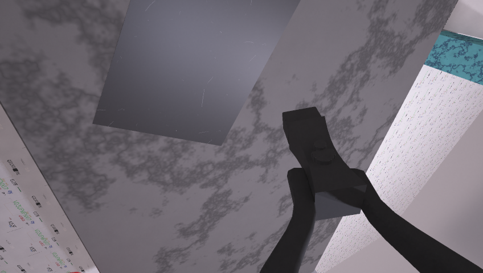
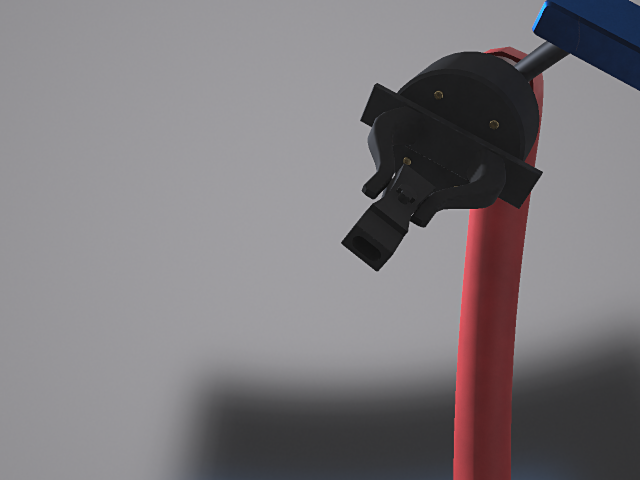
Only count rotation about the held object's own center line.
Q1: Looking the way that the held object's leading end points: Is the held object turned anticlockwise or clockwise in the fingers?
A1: Anticlockwise
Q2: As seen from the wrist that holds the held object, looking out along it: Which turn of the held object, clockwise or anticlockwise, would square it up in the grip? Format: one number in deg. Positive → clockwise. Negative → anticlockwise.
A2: +11
